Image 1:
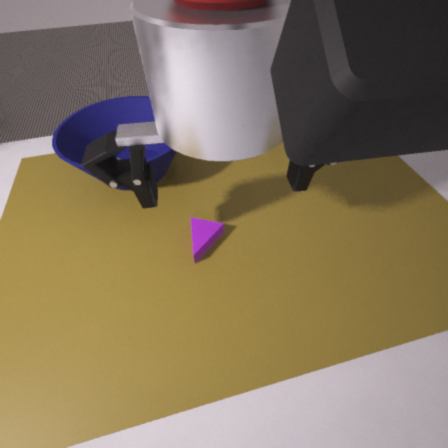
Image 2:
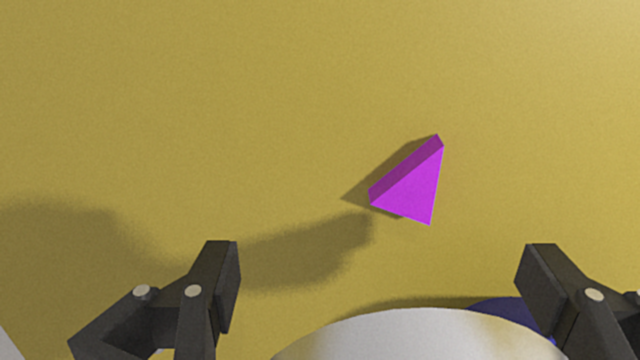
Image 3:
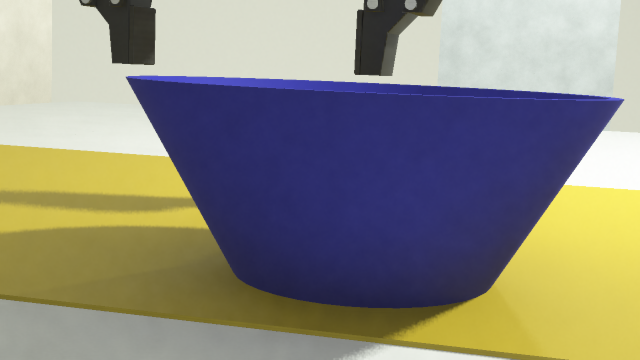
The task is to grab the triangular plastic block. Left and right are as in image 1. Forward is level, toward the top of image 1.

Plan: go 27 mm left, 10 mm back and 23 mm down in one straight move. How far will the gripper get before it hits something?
All the way
